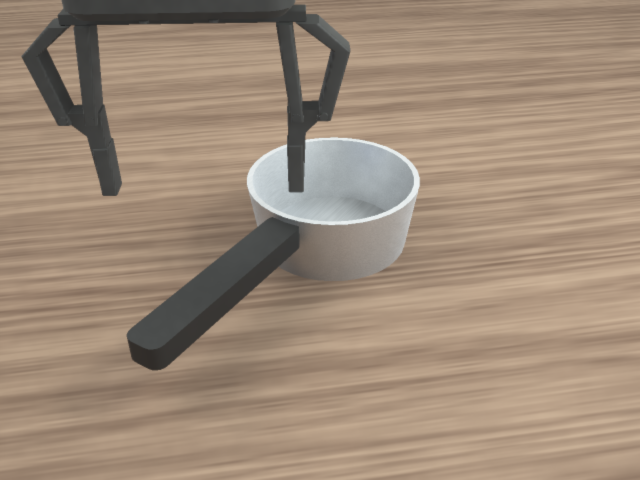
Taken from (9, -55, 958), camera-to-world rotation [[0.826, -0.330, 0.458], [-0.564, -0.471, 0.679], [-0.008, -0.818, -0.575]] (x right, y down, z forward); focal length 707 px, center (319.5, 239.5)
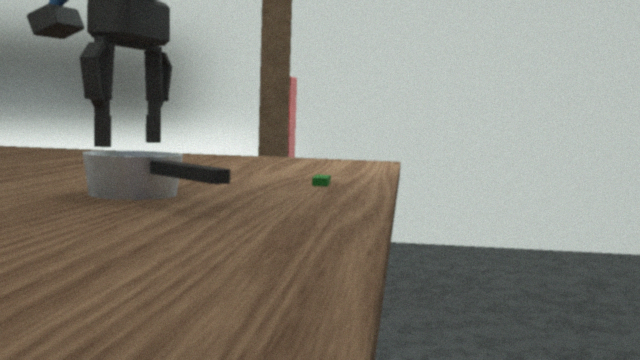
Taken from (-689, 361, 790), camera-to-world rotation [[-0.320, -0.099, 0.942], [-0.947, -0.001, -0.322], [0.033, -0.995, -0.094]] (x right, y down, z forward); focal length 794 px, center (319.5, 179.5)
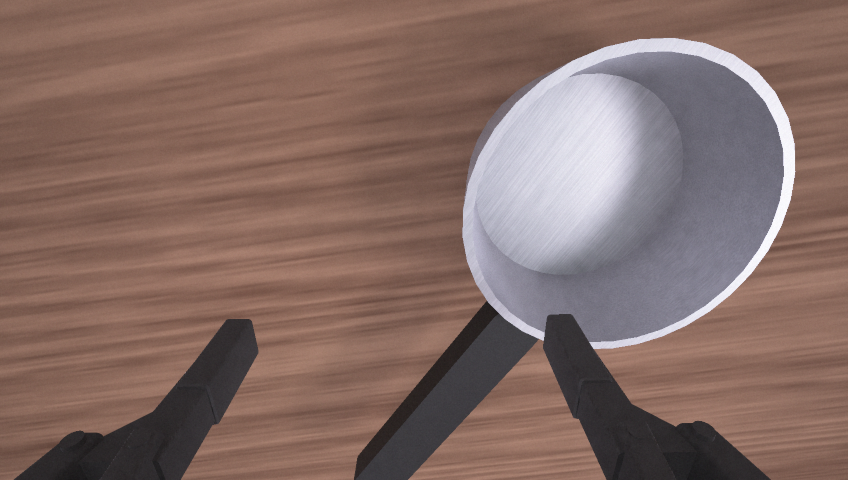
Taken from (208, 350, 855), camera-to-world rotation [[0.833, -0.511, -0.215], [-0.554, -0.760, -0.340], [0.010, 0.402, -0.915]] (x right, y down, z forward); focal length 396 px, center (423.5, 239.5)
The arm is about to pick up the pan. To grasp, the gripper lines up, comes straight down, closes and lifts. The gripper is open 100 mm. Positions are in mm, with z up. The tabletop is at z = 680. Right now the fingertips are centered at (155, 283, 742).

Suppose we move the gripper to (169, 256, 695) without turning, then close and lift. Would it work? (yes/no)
no
